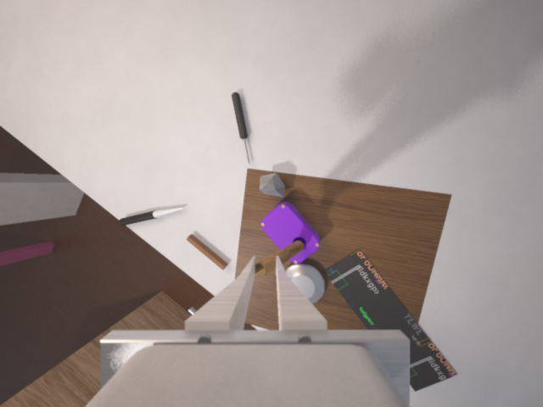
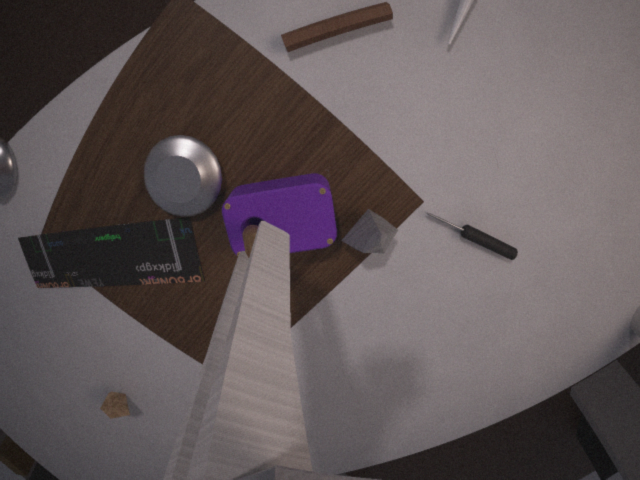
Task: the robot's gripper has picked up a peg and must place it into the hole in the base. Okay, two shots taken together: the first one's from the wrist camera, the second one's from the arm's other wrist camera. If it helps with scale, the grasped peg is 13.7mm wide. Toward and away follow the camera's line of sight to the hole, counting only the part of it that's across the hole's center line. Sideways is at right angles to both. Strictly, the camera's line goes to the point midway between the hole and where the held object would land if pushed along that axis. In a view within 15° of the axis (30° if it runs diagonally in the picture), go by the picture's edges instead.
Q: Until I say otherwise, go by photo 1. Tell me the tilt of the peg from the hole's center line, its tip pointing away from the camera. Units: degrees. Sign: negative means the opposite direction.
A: -6.5
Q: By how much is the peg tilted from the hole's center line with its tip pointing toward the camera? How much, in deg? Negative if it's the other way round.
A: 6.5
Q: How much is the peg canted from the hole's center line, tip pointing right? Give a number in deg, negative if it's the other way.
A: 21.7
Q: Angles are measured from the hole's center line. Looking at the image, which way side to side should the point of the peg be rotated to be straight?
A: Left
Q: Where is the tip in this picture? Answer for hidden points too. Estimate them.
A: [298, 246]
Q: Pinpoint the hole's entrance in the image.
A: [299, 243]
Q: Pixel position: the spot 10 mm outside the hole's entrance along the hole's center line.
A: [298, 246]
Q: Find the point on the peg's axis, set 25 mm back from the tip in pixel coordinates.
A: [288, 252]
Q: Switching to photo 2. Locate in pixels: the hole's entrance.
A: [254, 229]
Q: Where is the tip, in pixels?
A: [252, 235]
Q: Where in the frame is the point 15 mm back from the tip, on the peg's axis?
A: [253, 236]
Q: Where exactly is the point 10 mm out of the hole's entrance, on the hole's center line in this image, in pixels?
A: [252, 235]
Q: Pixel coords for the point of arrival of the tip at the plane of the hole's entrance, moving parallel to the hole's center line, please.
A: [254, 229]
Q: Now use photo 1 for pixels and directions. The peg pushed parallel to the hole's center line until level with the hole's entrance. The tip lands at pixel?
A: [299, 243]
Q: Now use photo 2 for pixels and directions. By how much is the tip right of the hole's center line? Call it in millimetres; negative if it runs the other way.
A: 0.2
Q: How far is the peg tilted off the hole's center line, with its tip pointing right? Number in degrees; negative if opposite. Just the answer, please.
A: -3.6
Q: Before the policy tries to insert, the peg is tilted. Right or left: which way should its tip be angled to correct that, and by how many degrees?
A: Right, 3.6 degrees
